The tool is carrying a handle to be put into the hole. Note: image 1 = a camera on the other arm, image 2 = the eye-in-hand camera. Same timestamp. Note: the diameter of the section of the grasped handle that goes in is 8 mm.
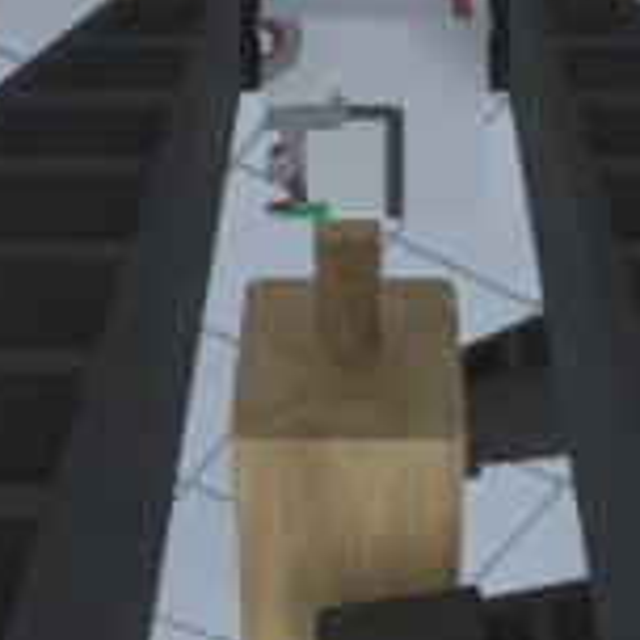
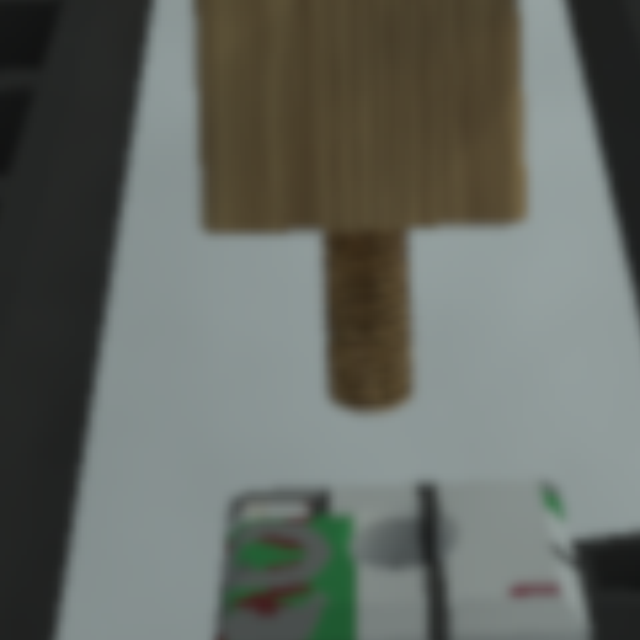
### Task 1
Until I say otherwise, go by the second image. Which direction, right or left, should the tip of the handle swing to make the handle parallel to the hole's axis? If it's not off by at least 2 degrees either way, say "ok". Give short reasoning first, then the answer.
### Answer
Tip at (370, 393)
30 mm back along its center line: (358, 58)
If it were straight, that would be at (356, 58)
The difference has a component of 1.9 px right
At about 11.43 px/mm, that's 1.9 / 11.43 = 0.2 mm
Its rear end leans asin(0.2 / 30) = 0° that way
Answer: ok

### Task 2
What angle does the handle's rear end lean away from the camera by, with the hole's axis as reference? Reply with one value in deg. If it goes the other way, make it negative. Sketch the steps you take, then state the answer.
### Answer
Tip at (370, 393)
30 mm back along its center line: (358, 58)
If it were straight, that would be at (356, 58)
The difference has a component of 0.3 px towards the camera
At about 3.48 px/mm, that's 0.3 / 3.48 = 0.1 mm
Its rear end leans asin(0.1 / 30) = 0° that way
Answer: 0

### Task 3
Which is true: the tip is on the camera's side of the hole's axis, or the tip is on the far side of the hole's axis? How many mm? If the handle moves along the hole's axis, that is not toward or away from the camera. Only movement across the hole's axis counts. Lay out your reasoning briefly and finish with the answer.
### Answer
The second image: tip at (370, 393), hole at (399, 534)
The first image: tip at (347, 216), hole at (367, 142)
Let g be the gap along the axis, d the offset away from the second image's camera, and s the offset to the right in the second image
s ≈ -2.0 mm
In the second image it looks 11.2 mm out along the axis: 0.87 g + 0.5 d = 11.2
In the first image it looks -2.4 mm across the axis (right is positive): -1.0 d = -2.4
Solving: g = 11.5 mm, d = 2.4 mm
Answer: far side, 2.4 mm
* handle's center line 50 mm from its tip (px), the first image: (351, 536)
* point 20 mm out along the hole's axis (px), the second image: (390, 310)
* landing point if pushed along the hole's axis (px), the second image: (375, 520)
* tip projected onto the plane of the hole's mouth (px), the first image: (346, 132)

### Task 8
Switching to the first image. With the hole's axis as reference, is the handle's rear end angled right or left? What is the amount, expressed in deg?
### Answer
0 degrees
